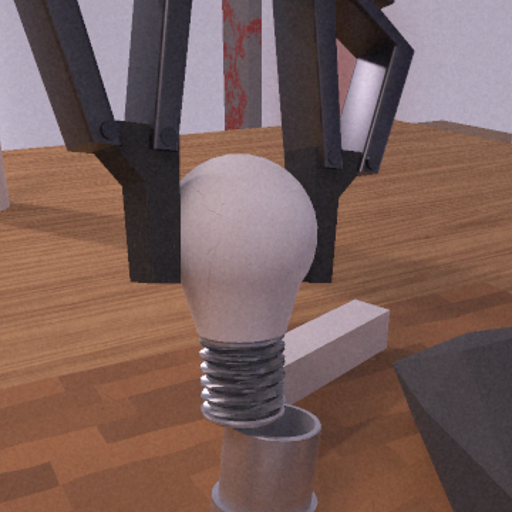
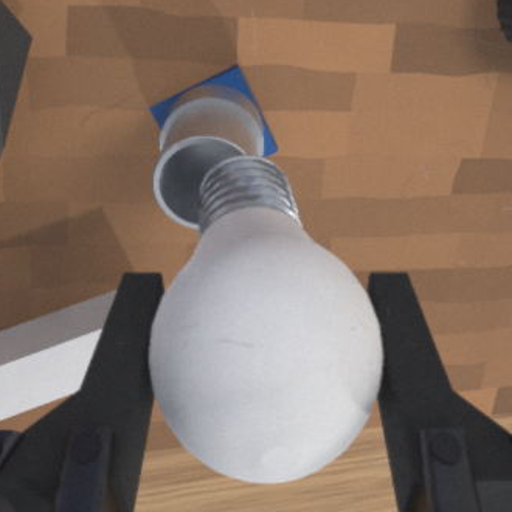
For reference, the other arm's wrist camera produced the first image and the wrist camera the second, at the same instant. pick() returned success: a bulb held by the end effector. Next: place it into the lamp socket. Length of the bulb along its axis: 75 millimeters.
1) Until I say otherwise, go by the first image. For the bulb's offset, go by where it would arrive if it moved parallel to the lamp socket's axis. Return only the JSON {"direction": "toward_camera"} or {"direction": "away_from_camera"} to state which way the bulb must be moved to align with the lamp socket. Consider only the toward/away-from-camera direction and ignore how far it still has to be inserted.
{"direction": "away_from_camera"}
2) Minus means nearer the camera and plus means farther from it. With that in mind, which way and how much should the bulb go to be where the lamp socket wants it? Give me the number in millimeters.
+6 mm
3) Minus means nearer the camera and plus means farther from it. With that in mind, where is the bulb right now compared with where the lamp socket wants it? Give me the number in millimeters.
-6 mm
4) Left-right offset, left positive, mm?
9 mm
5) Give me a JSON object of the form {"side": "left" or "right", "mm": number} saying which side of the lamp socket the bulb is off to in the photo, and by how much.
{"side": "left", "mm": 9}
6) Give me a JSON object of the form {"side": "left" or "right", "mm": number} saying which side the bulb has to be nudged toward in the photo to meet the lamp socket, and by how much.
{"side": "right", "mm": 9}
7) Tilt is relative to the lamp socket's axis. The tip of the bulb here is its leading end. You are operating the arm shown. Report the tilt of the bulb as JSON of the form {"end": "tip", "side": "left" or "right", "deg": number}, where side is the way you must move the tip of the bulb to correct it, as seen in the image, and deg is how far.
{"end": "tip", "side": "left", "deg": 6}
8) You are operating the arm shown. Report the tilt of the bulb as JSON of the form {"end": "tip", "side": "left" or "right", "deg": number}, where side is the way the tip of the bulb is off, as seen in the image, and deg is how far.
{"end": "tip", "side": "right", "deg": 6}
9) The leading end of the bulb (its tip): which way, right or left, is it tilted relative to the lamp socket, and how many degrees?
Right, 6°
